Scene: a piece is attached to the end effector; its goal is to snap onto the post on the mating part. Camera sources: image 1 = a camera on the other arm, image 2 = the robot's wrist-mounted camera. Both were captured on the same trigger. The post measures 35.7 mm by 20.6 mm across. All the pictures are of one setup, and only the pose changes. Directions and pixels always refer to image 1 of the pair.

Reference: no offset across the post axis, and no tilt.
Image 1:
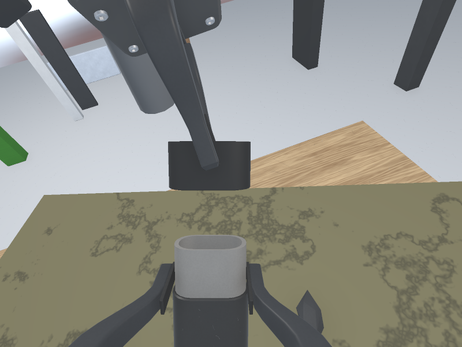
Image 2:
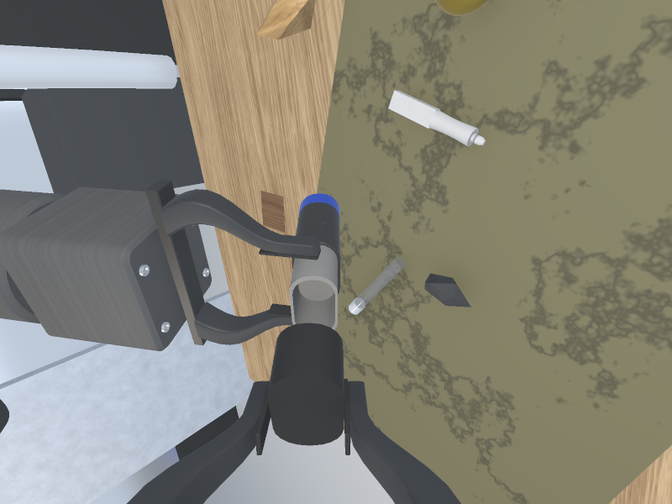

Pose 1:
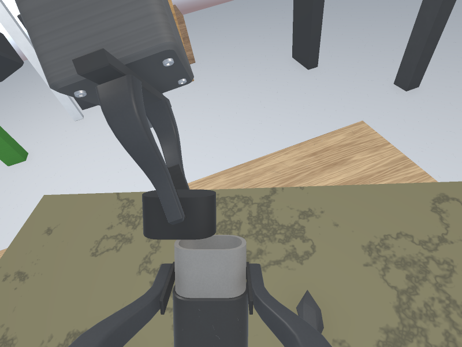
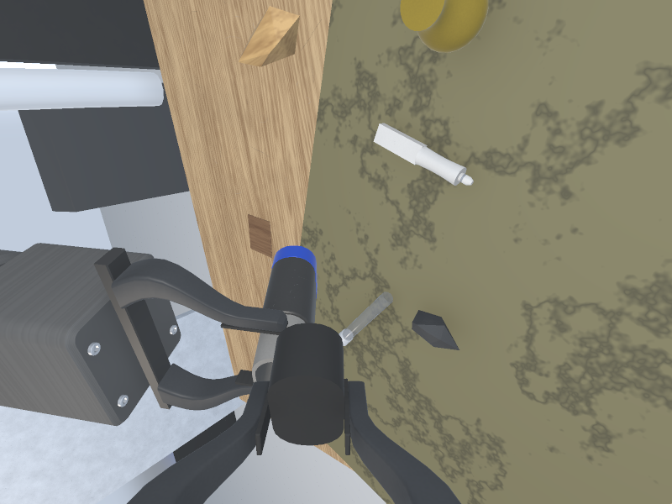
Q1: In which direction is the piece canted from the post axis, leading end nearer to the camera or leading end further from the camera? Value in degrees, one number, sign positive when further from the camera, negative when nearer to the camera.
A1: 0
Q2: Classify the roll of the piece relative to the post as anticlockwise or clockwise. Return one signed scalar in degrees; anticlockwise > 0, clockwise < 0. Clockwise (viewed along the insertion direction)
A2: 0
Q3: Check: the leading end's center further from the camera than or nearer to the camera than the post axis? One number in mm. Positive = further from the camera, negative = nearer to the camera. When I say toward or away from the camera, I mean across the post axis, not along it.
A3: 15.5
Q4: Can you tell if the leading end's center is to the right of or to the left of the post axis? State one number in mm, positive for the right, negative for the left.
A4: -15.5
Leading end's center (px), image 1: [180, 232]
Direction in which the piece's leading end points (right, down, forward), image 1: [0.00, 0.99, 0.10]
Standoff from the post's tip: 0.6 mm

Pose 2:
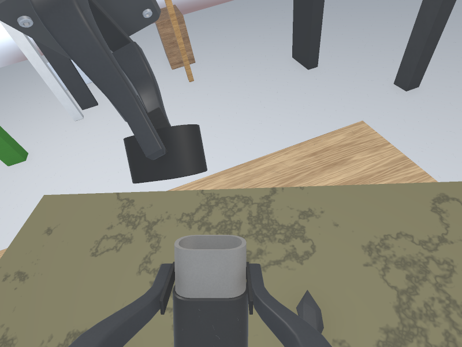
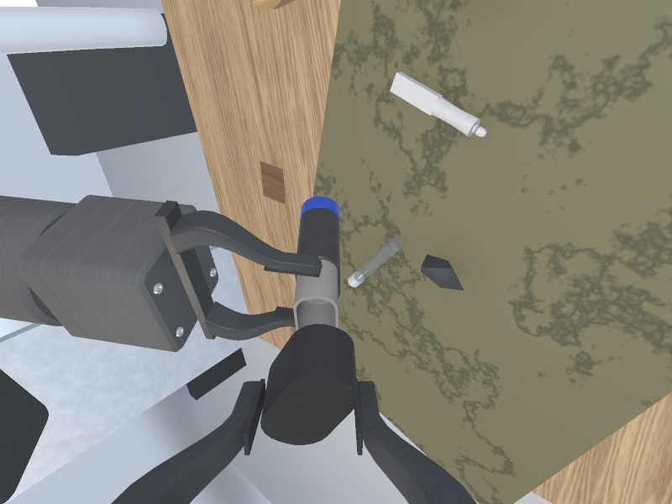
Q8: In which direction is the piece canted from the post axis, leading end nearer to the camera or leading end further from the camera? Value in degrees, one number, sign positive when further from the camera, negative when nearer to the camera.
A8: -2
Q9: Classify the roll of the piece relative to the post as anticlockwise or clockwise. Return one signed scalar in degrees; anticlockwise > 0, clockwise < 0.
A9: -30
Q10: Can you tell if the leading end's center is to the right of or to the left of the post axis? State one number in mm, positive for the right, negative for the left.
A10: -19.4
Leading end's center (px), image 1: [169, 177]
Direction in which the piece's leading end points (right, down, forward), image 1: [0.17, 0.98, 0.09]
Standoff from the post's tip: 32.7 mm
